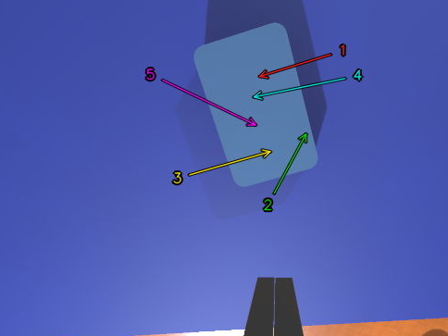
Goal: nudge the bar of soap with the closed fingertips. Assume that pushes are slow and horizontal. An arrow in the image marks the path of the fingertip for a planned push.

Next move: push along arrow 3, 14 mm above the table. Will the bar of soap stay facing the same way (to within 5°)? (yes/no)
no
